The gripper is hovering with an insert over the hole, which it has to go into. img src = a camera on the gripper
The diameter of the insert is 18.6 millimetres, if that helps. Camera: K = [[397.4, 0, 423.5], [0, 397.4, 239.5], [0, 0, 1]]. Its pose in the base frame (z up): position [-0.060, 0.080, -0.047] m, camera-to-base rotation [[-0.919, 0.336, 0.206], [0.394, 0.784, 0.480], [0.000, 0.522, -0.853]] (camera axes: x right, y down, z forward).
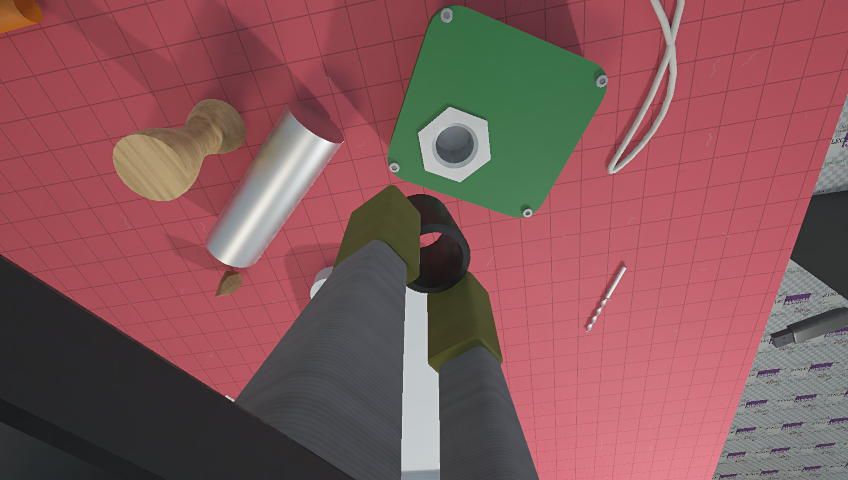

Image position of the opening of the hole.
(455, 146)
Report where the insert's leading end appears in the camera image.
(419, 224)
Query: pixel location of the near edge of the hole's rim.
(453, 127)
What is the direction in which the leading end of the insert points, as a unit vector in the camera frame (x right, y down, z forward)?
[-0.15, -0.40, 0.90]
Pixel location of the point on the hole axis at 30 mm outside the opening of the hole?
(459, 169)
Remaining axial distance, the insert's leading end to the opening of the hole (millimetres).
88.6 mm
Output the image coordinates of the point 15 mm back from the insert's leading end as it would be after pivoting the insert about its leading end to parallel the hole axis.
(418, 253)
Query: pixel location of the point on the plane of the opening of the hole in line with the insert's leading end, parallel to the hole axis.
(421, 134)
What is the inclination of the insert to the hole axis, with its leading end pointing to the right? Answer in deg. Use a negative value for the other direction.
-9
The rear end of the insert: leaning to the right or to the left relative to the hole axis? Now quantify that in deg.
9 degrees right
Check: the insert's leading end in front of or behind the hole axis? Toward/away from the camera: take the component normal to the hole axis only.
in front
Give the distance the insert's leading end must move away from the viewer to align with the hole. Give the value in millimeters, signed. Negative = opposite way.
7.8
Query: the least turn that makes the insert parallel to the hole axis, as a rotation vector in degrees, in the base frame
[-3, 11, 0]
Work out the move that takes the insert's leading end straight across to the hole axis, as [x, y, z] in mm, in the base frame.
[-12.8, 12.0, 0.0]
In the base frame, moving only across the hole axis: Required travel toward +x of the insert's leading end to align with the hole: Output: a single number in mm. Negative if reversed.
-12.8
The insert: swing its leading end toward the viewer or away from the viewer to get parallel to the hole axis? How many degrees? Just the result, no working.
6 degrees toward
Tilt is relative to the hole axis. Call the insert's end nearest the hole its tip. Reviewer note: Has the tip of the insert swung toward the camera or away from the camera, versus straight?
The tip has swung 6° away from the camera.
